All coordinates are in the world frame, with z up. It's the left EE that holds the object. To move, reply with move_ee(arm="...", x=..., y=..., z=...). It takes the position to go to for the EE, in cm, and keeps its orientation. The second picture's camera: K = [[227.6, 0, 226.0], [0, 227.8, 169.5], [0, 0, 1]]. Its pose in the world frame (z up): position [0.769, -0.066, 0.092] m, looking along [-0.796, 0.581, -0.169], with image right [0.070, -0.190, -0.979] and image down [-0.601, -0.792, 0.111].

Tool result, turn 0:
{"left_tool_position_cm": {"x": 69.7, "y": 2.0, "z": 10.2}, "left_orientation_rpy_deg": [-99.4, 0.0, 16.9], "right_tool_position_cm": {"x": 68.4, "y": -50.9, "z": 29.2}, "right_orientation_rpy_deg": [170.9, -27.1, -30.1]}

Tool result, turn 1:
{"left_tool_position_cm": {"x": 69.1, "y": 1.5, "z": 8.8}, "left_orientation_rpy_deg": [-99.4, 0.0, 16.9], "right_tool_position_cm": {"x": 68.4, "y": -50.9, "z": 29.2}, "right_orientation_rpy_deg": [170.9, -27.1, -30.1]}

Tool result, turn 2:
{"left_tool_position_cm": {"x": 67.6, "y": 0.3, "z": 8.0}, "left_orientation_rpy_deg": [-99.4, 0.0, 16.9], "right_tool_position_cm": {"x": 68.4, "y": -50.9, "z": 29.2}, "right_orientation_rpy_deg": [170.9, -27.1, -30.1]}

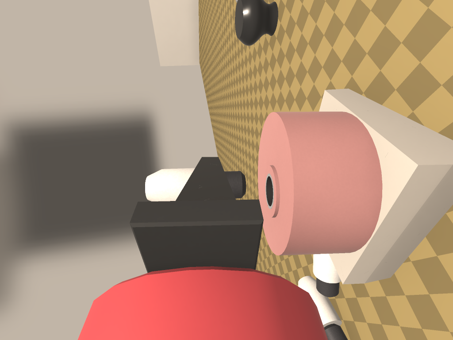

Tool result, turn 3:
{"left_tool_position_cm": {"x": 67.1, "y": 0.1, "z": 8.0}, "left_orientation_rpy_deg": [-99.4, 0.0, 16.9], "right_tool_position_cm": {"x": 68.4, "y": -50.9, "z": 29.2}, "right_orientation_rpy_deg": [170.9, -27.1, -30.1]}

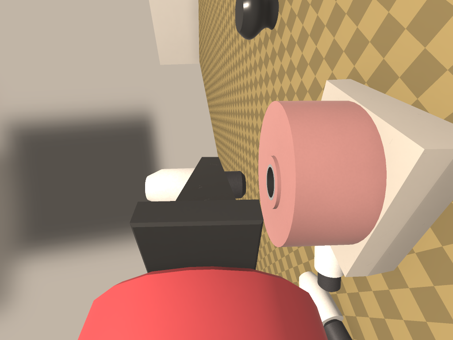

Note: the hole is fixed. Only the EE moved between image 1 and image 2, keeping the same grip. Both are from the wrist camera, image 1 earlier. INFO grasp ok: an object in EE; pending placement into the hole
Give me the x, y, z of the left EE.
{"x": 67.1, "y": 0.1, "z": 8.0}
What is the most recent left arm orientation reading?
[-99.4, 0.0, 16.9]
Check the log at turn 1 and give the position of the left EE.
{"x": 69.1, "y": 1.5, "z": 8.8}
